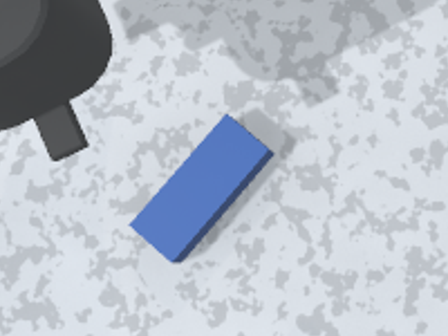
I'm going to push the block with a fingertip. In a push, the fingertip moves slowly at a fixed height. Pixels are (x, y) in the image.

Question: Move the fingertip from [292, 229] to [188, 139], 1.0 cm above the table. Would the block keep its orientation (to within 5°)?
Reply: No.
